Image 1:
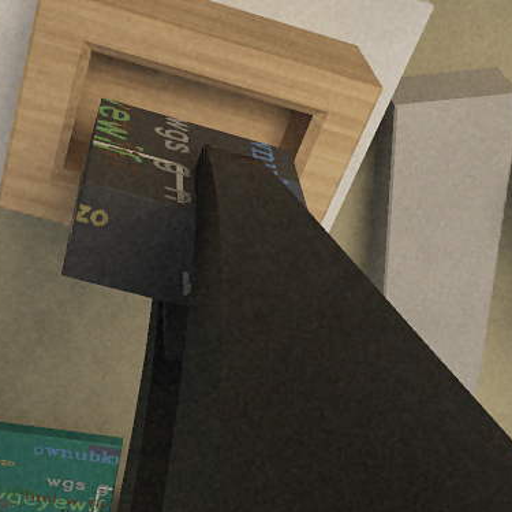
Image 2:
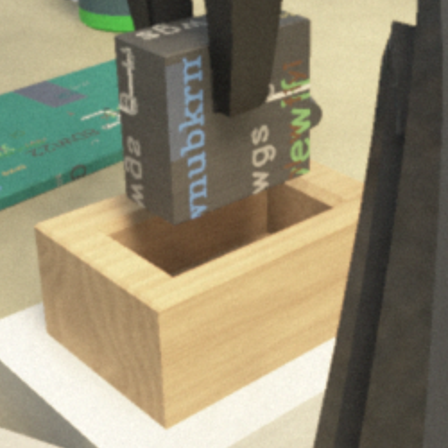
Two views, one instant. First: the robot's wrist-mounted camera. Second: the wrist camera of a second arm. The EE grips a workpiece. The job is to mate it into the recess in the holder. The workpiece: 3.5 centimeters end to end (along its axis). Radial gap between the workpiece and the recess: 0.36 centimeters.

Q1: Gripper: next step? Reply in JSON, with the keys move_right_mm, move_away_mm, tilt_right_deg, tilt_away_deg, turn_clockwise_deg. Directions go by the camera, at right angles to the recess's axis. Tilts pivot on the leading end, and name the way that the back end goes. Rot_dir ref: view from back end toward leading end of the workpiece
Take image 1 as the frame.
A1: {"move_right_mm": 0.4, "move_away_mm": -1.0, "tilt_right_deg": 0, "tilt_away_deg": 0, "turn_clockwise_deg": 0}
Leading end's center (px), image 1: (183, 164)
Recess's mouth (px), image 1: (185, 146)
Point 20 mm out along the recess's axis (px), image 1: (187, 192)
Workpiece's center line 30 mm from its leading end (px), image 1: (186, 245)
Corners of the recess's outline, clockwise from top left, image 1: (91, 53), (314, 119), (268, 228), (61, 172)
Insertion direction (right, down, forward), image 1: [0.03, -0.57, 0.82]
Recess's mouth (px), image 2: (225, 213)
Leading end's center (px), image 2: (221, 185)
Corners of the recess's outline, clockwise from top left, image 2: (106, 226), (266, 166), (337, 200), (174, 270)
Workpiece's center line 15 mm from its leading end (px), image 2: (218, 119)
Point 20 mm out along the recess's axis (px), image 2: (222, 126)
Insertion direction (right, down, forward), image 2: [-0.02, 0.92, 0.39]
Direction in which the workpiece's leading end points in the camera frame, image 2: [-0.02, 0.92, 0.39]
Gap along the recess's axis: 6 mm
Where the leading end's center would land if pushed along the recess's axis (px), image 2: (222, 211)
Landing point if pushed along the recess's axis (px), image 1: (183, 151)
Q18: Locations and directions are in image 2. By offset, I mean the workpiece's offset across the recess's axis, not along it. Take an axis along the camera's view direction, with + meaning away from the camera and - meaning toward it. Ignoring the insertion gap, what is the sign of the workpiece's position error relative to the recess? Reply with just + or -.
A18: +
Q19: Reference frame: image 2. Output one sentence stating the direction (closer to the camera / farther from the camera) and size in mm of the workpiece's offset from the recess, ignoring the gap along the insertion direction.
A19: The workpiece is 1 mm farther from the camera.
